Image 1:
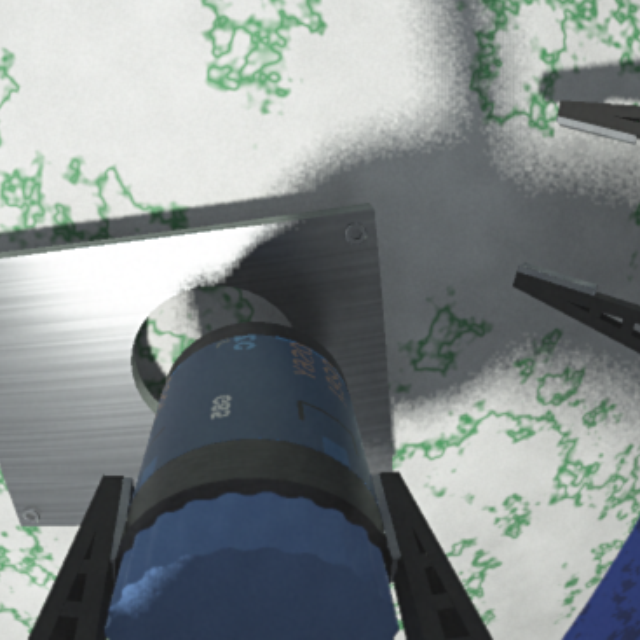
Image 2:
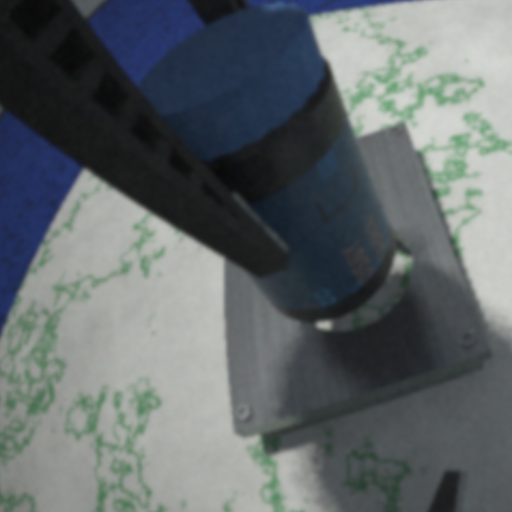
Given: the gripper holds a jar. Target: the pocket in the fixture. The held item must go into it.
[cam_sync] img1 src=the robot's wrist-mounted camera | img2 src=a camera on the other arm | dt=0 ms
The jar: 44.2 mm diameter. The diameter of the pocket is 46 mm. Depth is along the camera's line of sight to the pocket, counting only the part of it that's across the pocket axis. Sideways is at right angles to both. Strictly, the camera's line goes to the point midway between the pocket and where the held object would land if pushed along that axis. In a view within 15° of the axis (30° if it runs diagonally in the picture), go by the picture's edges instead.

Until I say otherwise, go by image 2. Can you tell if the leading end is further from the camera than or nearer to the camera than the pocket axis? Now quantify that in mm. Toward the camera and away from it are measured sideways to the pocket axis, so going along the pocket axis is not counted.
9.0 mm nearer
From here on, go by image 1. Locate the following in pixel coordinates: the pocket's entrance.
(216, 366)
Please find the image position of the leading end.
(255, 402)
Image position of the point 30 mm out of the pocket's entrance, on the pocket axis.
(212, 424)
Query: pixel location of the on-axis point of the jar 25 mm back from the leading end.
(254, 461)
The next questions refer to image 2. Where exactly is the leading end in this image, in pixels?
(329, 262)
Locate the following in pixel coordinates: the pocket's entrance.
(349, 272)
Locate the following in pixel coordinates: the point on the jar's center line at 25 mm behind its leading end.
(298, 209)
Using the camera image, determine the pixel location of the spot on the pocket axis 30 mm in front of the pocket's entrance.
(318, 219)
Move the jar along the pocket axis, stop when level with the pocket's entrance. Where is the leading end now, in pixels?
(350, 295)
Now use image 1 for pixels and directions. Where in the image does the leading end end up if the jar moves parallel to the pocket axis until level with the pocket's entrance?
(253, 365)
